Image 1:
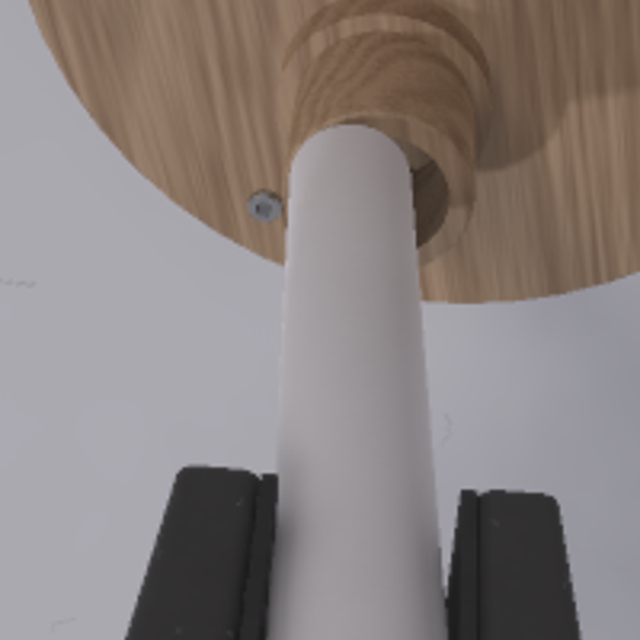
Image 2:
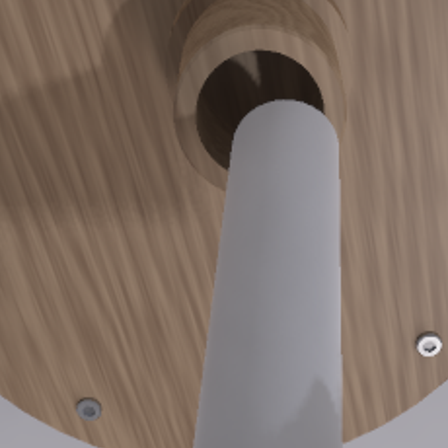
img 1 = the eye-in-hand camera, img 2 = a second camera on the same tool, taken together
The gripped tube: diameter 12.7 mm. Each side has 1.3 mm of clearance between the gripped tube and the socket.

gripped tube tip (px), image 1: [350, 181]
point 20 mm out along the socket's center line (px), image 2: [261, 182]
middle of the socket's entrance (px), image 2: [260, 117]
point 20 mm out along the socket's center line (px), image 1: [369, 309]
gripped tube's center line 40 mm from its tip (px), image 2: [272, 365]
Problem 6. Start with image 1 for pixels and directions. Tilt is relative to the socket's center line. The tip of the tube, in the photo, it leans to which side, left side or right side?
left
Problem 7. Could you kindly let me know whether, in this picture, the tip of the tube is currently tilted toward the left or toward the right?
The tip is tilted toward the left.
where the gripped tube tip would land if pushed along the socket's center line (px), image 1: [351, 169]
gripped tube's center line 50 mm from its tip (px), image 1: [354, 442]
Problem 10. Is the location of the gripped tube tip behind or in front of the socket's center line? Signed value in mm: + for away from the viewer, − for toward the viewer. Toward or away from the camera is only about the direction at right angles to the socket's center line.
-3.2
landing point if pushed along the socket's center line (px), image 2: [285, 143]
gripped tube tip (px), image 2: [285, 150]
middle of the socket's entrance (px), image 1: [378, 197]
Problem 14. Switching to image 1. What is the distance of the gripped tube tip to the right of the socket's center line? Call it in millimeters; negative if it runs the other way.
-3.0
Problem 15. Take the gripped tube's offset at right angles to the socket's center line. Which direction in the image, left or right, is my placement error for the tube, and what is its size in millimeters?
Left, 3.0 mm
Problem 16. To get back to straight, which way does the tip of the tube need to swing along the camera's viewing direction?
Toward the camera
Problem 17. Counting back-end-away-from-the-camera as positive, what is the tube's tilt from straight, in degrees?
-8 degrees
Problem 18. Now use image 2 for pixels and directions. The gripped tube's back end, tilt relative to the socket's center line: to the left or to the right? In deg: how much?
left, 3°
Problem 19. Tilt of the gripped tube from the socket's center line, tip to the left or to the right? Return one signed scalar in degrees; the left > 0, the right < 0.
-3
